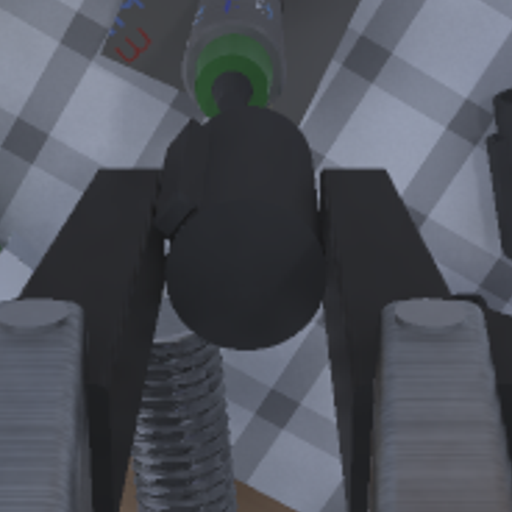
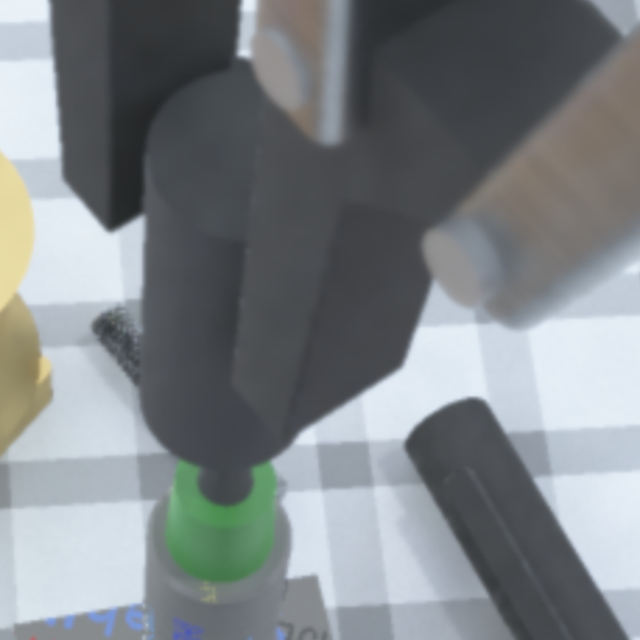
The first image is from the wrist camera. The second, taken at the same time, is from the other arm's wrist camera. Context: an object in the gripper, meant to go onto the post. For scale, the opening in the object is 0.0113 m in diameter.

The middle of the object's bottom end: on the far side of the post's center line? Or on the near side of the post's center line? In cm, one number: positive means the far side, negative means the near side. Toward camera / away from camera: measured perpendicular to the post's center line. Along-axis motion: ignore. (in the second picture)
-0.4
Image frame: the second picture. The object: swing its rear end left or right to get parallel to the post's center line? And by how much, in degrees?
0 degrees
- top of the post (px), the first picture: x=230, y=104
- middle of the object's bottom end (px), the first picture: x=249, y=166
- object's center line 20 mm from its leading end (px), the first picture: x=247, y=226
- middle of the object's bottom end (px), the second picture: x=224, y=396
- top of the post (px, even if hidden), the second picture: x=229, y=443
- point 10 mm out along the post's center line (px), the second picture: x=236, y=386
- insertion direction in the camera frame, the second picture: [-0.03, 0.39, 0.92]
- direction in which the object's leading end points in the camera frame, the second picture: [-0.03, 0.39, 0.92]
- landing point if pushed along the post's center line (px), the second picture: x=215, y=482
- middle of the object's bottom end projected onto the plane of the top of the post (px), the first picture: x=250, y=131
